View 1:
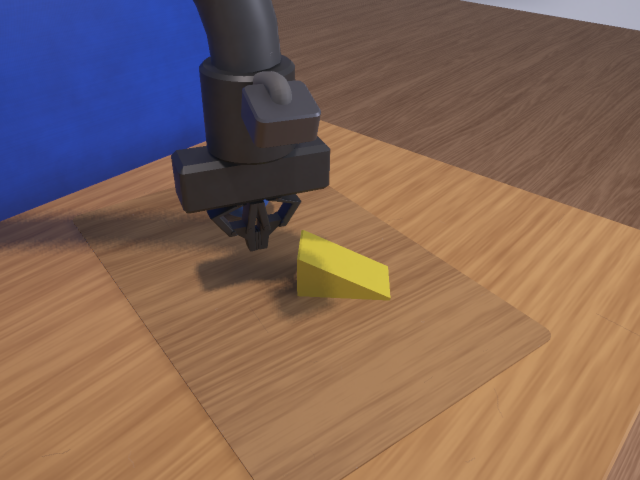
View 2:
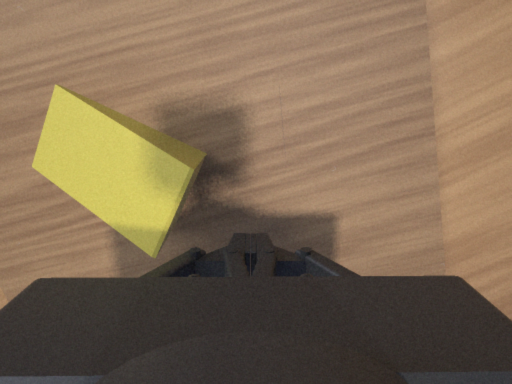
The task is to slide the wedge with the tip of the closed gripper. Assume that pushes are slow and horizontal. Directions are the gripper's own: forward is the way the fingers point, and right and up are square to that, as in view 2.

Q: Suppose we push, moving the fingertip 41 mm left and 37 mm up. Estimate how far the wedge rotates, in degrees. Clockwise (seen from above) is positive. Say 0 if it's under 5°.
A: -24
